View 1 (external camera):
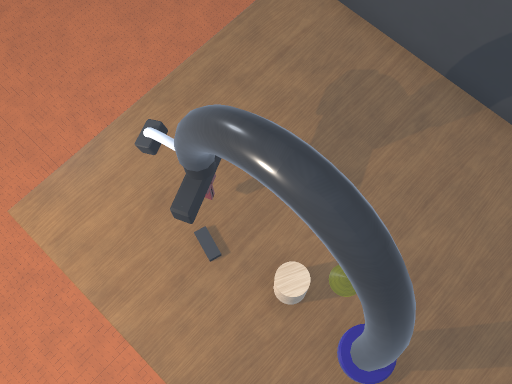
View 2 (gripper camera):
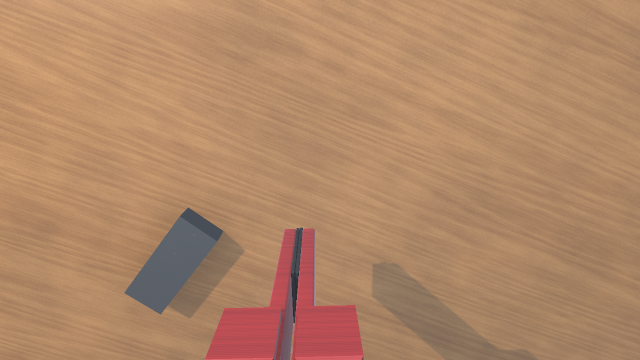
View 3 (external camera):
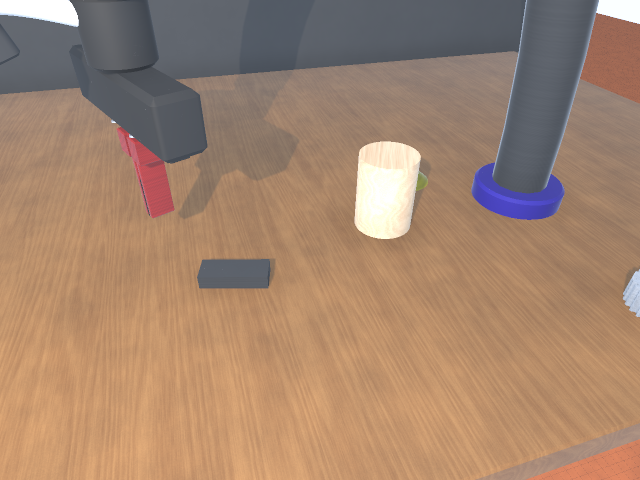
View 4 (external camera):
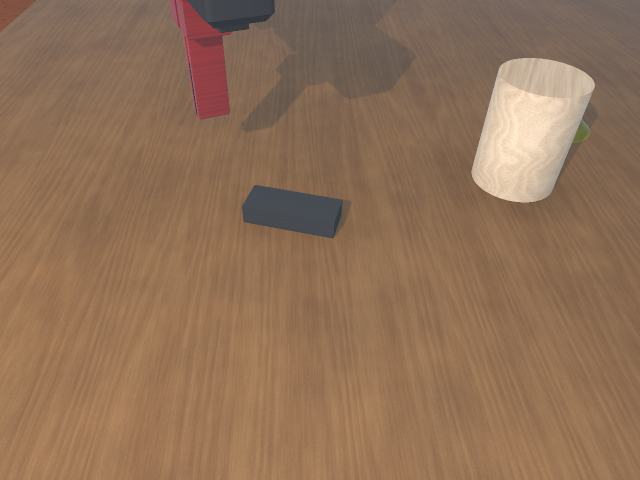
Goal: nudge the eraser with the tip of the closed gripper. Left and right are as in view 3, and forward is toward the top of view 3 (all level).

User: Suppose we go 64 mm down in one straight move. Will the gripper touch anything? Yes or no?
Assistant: Yes
